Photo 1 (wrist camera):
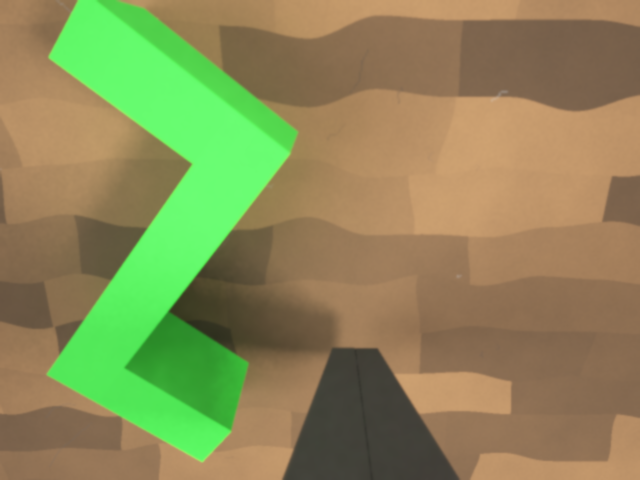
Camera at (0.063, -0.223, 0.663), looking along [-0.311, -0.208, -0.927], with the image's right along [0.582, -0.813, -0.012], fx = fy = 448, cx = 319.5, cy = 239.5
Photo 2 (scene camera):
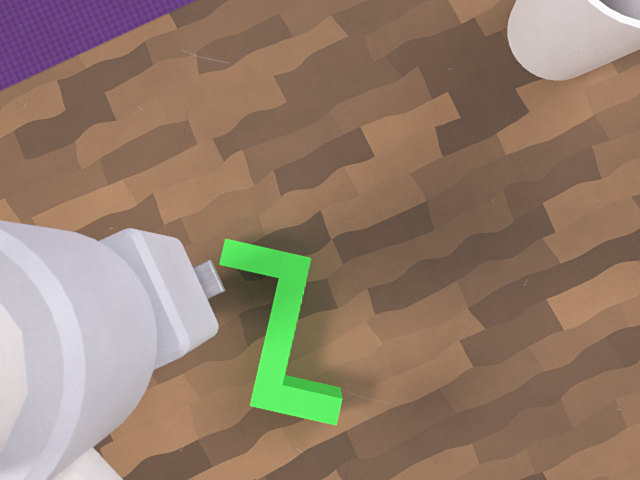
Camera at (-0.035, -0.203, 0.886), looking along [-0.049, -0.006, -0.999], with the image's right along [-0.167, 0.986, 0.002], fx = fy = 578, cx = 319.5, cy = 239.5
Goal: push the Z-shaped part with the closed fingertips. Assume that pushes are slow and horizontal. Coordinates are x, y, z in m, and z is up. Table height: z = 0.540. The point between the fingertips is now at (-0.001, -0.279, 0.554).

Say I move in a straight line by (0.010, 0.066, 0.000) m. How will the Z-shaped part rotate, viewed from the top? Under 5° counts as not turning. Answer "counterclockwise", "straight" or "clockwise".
counterclockwise
